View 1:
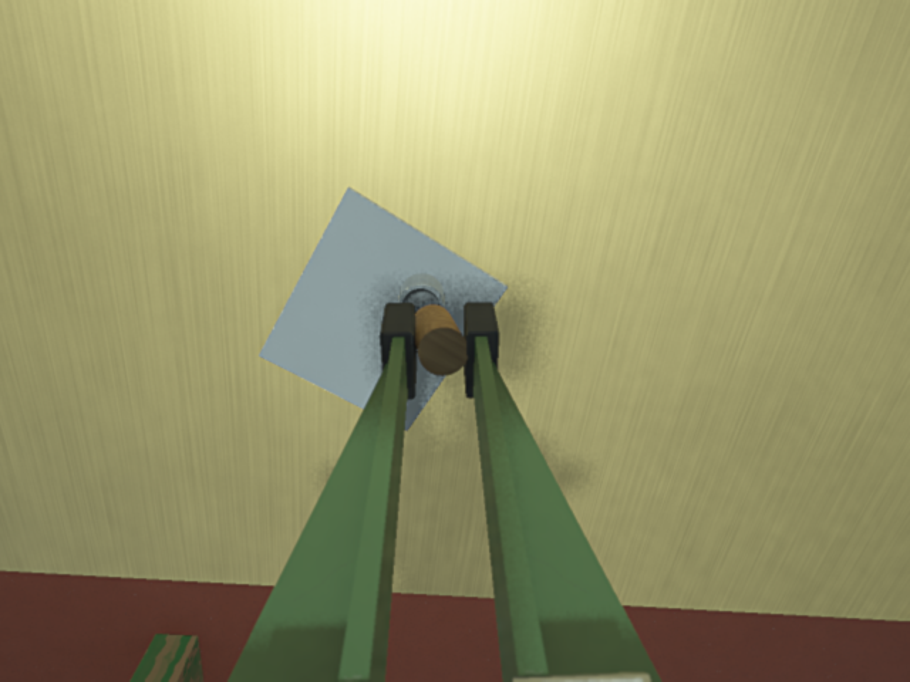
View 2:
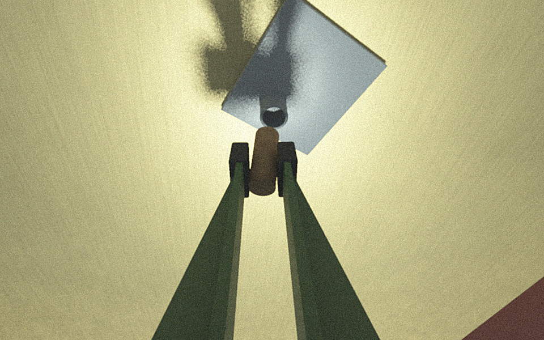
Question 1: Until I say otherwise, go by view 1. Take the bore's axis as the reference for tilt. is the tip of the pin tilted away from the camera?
yes
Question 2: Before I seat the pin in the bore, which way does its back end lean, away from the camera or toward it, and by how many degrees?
Toward the camera, by 10 degrees.
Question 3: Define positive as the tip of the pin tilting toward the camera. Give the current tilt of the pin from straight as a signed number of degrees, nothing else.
-10
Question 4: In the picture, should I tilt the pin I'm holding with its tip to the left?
No
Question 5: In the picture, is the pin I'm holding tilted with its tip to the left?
Yes
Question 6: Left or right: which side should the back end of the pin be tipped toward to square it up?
Left
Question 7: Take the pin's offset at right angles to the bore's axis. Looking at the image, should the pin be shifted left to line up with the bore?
Yes
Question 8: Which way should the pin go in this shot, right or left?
It should go left.
